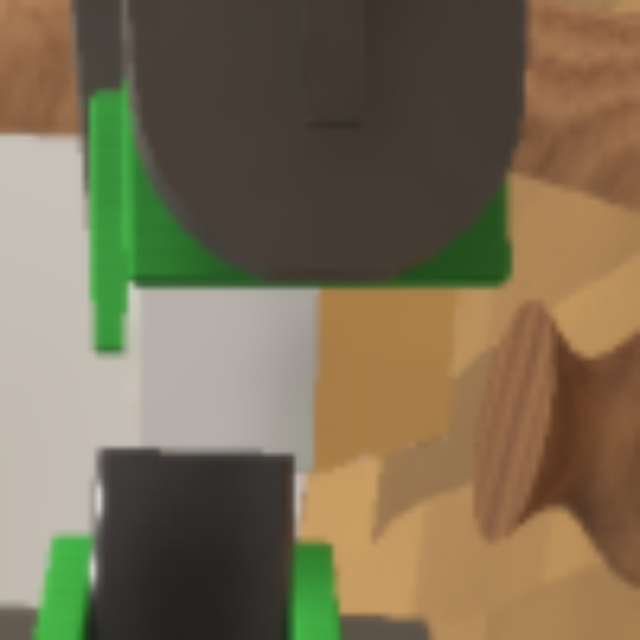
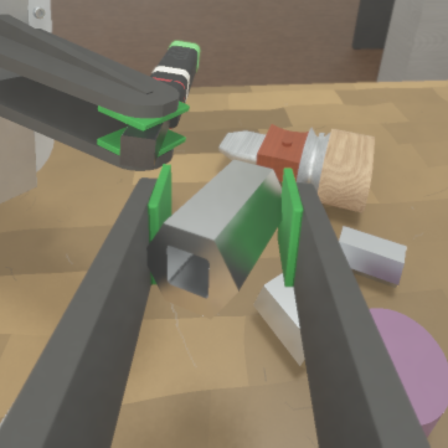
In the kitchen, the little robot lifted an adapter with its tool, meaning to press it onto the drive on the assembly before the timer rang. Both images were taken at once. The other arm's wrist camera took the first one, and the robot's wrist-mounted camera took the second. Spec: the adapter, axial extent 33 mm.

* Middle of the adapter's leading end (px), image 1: [282, 412]
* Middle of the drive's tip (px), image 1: [195, 457]
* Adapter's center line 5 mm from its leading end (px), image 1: [284, 341]
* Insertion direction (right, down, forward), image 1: [-0.03, 0.98, -0.17]
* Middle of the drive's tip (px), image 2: [137, 152]
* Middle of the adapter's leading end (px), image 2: [251, 195]
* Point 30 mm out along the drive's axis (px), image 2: [102, 223]
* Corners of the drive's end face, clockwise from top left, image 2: [120, 135], [155, 140], [153, 169], [119, 164]
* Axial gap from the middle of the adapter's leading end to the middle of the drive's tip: 5.5 mm
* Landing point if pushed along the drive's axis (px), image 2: [250, 184]
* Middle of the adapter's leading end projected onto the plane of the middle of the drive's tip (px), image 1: [280, 495]

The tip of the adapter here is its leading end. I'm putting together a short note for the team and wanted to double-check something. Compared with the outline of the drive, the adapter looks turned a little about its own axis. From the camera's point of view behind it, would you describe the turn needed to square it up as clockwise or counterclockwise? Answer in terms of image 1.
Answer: Clockwise

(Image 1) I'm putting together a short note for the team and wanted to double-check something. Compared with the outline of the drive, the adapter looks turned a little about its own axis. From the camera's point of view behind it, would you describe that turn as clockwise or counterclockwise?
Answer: Counterclockwise

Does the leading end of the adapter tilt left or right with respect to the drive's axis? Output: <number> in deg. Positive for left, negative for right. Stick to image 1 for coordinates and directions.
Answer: 0

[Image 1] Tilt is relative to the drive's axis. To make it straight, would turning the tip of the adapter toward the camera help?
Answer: Yes

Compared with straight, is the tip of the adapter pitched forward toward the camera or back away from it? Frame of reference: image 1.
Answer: The tip is pitched back away from the camera.

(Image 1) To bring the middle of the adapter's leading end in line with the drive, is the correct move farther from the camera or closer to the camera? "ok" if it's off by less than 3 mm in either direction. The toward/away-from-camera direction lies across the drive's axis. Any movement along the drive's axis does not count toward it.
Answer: Closer
